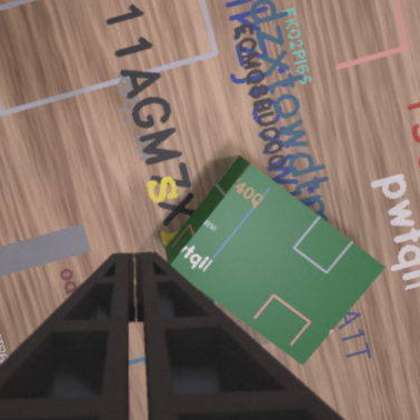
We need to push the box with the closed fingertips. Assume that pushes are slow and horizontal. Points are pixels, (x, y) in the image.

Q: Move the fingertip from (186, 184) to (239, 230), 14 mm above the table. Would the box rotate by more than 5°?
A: No
